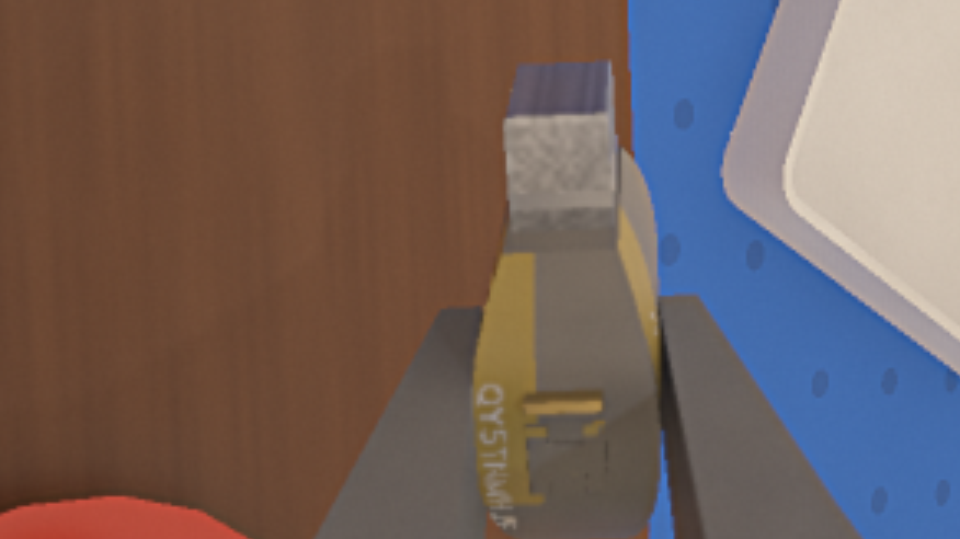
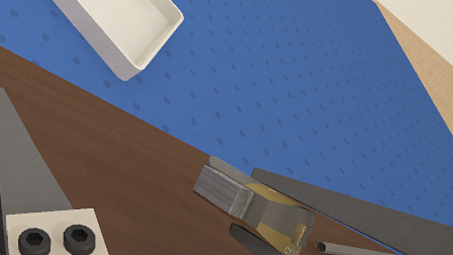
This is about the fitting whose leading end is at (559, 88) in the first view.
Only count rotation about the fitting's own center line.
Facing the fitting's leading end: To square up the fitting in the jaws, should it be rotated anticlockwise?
Yes
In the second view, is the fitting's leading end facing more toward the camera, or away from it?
Toward
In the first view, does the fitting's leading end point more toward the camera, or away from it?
Toward
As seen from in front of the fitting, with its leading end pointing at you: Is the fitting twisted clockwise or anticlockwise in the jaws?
Clockwise
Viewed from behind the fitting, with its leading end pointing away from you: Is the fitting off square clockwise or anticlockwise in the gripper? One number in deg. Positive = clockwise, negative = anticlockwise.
-4
